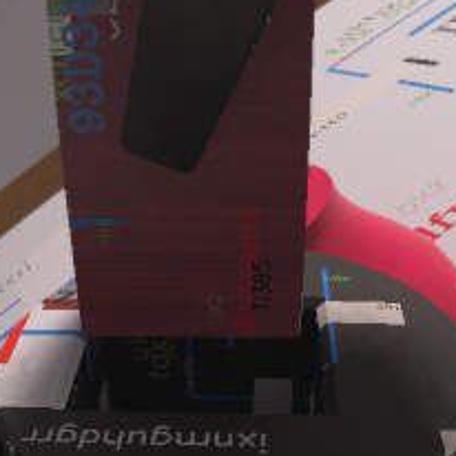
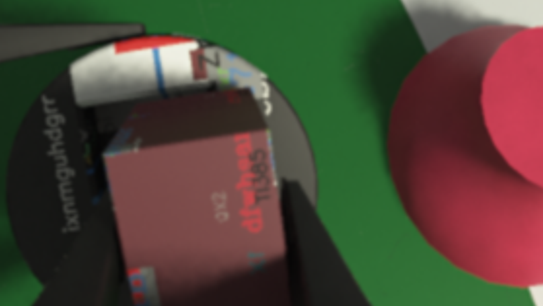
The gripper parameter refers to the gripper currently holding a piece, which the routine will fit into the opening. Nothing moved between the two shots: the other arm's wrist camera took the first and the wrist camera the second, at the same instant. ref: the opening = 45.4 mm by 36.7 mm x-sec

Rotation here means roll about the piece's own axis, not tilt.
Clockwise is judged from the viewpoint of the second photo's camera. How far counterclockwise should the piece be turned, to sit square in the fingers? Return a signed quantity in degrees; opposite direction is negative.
-10
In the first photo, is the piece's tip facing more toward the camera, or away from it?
away
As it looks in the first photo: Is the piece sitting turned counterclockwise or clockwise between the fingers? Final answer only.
counterclockwise
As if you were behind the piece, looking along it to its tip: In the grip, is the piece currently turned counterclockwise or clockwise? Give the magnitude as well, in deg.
counterclockwise, 10°
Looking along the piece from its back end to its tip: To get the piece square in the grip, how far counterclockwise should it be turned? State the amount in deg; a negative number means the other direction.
-10
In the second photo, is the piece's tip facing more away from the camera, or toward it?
away
